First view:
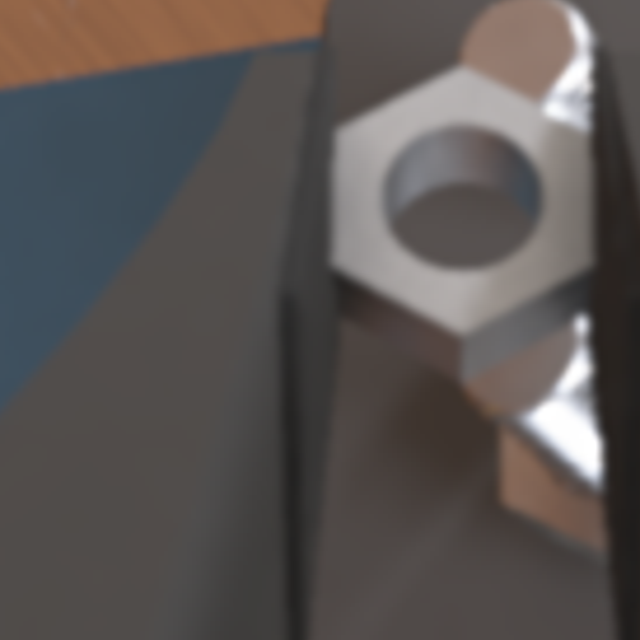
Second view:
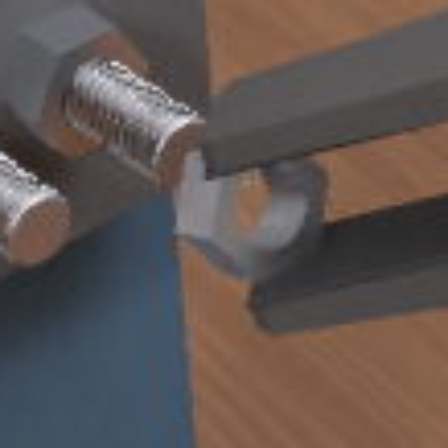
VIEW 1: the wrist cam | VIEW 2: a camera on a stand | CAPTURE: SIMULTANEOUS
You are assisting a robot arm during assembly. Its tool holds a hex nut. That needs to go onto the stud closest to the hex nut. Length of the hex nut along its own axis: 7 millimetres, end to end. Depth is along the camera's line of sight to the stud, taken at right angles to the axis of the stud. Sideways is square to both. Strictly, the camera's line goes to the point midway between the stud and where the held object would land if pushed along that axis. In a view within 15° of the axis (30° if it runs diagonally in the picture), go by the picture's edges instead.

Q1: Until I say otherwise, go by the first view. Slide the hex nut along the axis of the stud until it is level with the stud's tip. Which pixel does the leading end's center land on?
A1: [523, 317]

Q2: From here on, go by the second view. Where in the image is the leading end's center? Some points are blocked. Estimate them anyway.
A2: [232, 198]

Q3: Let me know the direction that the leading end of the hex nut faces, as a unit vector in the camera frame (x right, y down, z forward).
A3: [-0.56, 0.01, 0.83]

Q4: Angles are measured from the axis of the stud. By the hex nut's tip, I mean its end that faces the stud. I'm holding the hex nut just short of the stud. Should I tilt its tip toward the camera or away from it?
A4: Toward the camera.

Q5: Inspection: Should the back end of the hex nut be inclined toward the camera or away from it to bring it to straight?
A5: The back end should be inclined 17.0° away from the camera.

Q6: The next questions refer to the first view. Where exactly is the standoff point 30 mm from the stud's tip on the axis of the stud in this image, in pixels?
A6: [297, 123]

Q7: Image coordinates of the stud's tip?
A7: [518, 346]

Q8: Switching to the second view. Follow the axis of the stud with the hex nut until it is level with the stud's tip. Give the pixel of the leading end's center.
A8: [171, 158]

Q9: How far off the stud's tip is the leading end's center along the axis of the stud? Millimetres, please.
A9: 9.6 mm

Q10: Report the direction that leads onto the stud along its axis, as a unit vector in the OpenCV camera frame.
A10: [-0.64, -0.32, 0.70]

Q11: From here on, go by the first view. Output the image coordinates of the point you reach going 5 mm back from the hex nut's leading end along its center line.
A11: [462, 212]

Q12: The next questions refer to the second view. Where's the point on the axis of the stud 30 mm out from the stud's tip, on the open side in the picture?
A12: [382, 283]

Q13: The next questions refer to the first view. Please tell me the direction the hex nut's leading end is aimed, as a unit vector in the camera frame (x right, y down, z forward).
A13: [0.00, 0.45, 0.89]

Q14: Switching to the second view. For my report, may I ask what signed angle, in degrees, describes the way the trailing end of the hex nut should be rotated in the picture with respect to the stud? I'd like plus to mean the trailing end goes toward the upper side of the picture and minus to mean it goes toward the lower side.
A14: -12.0°

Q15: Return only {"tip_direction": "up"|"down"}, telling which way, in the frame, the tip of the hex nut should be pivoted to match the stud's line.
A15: {"tip_direction": "up"}

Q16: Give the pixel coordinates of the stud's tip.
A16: [185, 153]

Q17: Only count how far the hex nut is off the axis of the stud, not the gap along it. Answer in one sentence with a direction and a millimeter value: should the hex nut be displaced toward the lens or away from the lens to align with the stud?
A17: It should be displaced 1.3 mm away from the lens.

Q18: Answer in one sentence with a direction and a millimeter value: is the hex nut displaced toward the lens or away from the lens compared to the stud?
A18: It is displaced 1.3 mm toward the lens.

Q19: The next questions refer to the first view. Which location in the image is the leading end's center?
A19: [462, 252]
